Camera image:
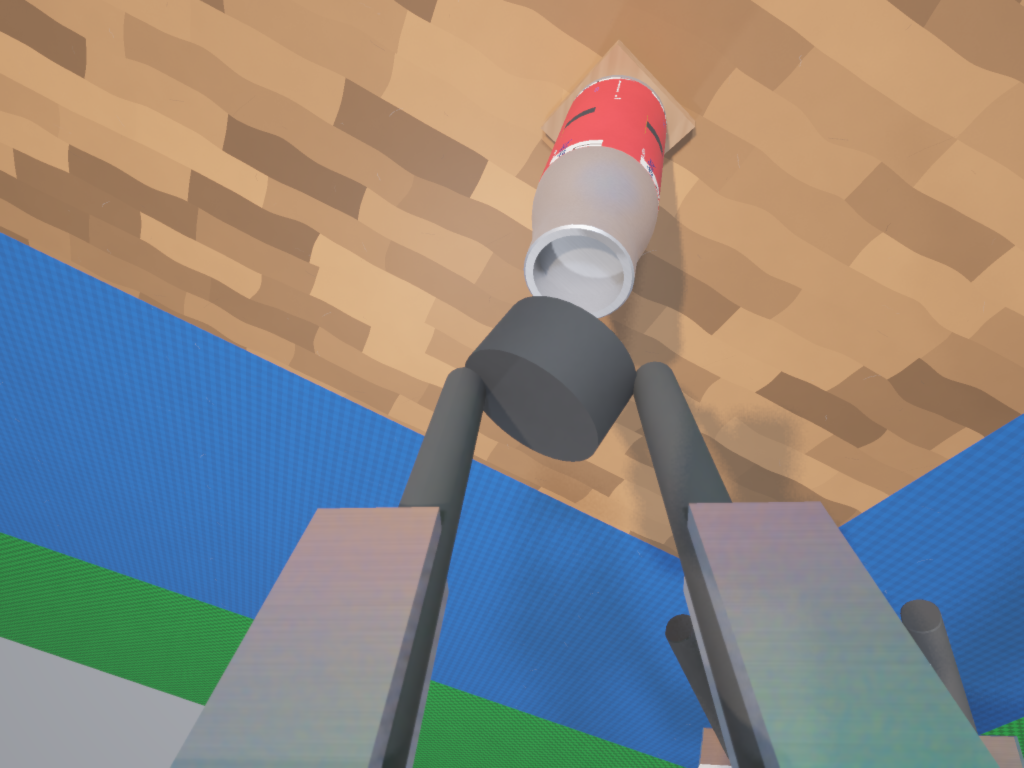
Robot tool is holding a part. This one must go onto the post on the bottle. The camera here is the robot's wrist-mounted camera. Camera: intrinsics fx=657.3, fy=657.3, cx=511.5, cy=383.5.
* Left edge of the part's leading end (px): [508, 318]
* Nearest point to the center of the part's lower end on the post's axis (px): [556, 359]
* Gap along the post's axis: 44 mm
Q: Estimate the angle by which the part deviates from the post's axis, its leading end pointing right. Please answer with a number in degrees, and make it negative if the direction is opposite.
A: 20
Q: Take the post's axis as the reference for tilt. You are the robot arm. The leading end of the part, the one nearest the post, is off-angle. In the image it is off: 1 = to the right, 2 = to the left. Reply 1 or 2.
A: 1
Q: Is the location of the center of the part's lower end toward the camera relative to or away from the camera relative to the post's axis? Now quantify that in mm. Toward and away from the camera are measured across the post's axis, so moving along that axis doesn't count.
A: 3 mm toward
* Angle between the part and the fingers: 42 deg
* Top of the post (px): [577, 276]
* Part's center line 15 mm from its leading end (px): [541, 391]
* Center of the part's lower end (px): [569, 353]
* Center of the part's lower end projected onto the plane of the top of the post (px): [589, 270]
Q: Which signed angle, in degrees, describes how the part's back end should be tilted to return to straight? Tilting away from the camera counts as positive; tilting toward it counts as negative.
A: -15°
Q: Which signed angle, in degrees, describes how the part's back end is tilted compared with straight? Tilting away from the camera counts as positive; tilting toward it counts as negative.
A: +15°
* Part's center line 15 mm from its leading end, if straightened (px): [561, 389]
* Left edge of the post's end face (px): [526, 264]
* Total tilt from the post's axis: 24 deg
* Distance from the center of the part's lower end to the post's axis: 4 mm
